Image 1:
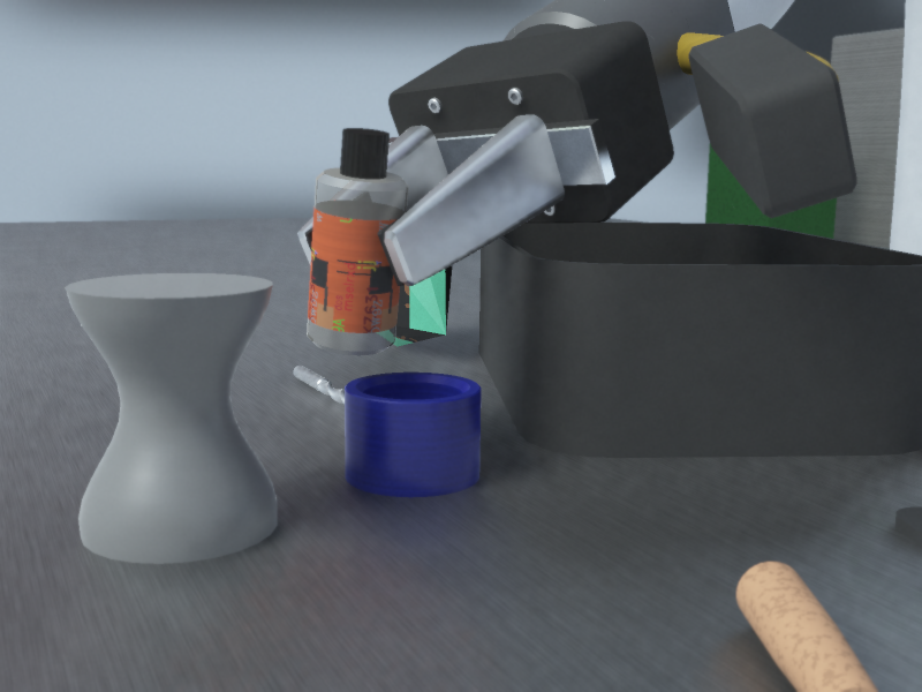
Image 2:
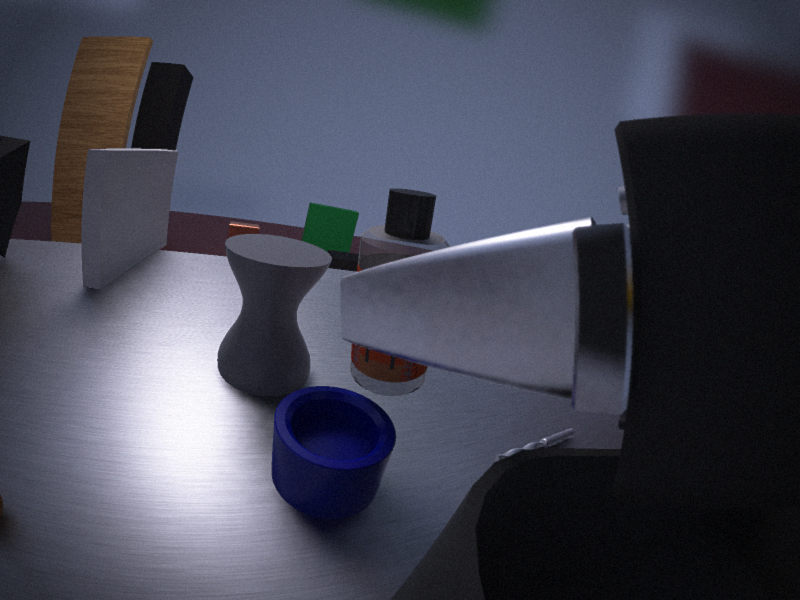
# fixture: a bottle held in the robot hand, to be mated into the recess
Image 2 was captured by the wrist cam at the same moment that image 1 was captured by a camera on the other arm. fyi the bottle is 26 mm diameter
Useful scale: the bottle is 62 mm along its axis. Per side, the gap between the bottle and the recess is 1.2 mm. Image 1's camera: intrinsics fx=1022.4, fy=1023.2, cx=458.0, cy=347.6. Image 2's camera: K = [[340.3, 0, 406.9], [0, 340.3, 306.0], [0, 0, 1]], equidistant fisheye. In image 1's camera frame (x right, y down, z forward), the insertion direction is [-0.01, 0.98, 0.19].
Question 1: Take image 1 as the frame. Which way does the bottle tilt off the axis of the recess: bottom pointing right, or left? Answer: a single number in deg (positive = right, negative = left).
-5

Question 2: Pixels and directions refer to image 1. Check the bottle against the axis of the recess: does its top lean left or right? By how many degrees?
5 degrees right

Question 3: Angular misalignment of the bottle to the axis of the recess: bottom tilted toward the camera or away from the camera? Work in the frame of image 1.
away

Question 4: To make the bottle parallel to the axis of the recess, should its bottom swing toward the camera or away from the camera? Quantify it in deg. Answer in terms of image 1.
8 degrees toward

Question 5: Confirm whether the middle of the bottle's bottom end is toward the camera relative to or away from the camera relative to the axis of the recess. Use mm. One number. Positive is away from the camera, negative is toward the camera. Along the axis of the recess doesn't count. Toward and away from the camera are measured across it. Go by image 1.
14.4

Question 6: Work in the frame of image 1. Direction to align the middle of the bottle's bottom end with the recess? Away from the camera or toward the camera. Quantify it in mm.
14.4 mm toward
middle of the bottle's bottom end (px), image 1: (350,342)
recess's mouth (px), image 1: (413,386)
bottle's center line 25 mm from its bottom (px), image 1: (356,260)
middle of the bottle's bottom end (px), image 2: (387,375)
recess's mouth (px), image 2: (336,422)
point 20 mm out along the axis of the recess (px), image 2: (348,370)
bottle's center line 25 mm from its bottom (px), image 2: (396,311)
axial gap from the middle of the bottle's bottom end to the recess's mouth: 9.9 mm
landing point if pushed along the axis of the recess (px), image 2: (380,397)
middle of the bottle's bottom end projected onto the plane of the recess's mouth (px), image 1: (350,375)
